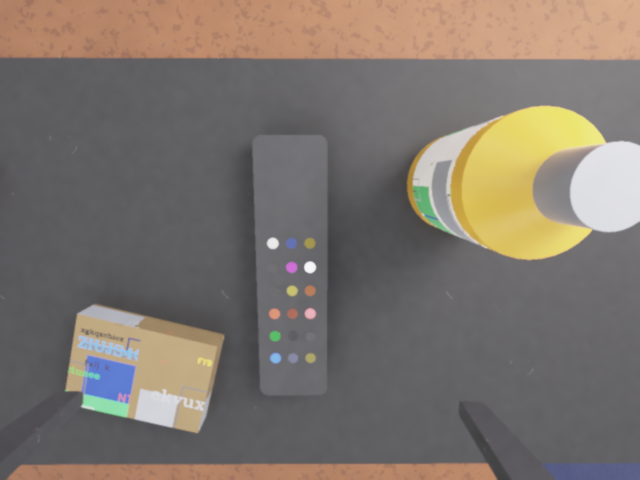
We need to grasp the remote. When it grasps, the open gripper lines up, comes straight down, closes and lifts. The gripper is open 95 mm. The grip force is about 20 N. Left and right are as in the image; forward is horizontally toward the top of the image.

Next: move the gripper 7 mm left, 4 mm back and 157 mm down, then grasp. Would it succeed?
Yes.
